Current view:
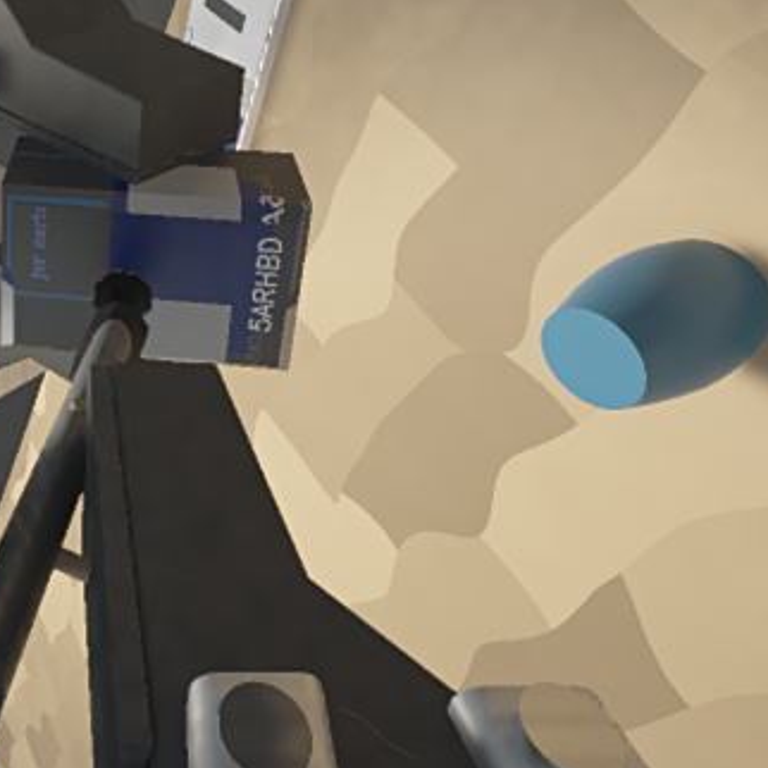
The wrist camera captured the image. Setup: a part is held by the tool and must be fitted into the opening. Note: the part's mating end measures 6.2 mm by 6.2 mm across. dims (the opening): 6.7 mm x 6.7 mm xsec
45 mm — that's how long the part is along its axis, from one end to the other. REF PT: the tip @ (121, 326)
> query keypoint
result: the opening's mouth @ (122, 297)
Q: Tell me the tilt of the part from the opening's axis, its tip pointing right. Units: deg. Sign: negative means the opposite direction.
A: 11.1
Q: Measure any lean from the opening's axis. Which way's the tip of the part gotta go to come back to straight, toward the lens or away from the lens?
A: Toward
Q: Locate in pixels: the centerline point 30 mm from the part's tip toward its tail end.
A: (40, 521)
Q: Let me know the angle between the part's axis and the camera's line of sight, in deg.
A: 34.0°
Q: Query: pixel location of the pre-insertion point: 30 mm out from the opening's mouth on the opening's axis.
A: (113, 496)
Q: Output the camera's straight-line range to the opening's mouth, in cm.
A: 10.5 cm
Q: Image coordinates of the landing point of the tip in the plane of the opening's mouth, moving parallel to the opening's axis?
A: (122, 297)
